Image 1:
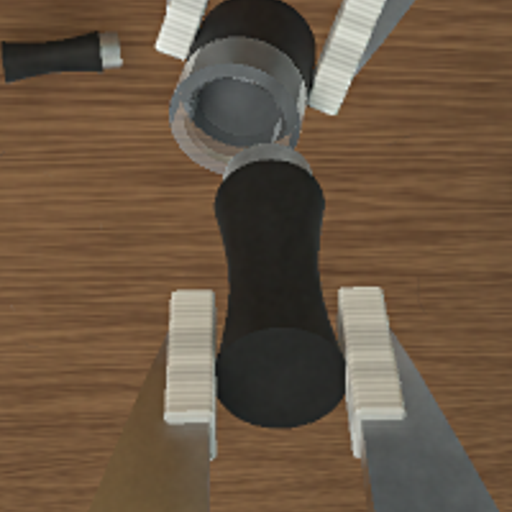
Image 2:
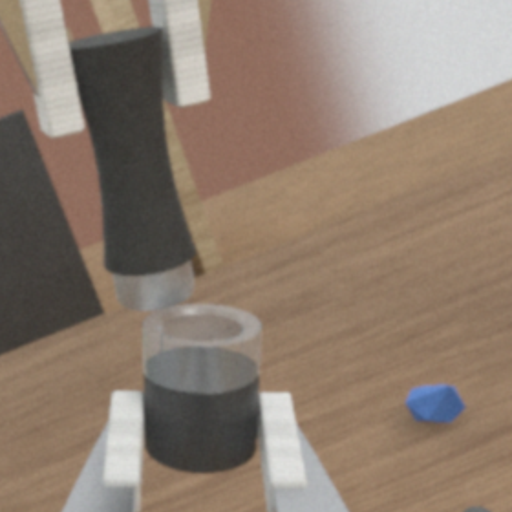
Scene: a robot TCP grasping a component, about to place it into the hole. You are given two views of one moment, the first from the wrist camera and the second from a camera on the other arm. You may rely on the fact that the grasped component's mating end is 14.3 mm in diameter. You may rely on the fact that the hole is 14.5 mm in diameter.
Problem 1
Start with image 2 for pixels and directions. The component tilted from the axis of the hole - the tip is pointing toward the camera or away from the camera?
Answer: away

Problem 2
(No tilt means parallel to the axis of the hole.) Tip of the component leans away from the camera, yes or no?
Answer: Yes

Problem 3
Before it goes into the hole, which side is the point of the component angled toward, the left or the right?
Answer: It's angled toward the right.

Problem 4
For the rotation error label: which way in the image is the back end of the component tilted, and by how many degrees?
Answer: Left, 9°

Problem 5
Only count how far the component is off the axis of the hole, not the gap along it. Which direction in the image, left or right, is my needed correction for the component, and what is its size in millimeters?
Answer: Right, 8.2 mm

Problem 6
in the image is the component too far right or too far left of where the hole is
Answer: too far left

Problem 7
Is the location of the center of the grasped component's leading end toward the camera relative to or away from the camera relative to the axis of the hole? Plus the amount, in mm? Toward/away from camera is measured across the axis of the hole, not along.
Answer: away, 5.7 mm

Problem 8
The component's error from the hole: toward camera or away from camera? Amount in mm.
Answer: Away from camera, 5.7 mm.
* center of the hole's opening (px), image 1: (234, 121)
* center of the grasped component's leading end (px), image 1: (267, 180)
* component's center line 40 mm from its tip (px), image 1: (278, 349)
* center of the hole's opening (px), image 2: (201, 323)
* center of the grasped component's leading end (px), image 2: (156, 294)
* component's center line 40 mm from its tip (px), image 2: (117, 73)
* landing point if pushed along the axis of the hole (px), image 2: (156, 312)
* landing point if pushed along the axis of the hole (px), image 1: (270, 167)
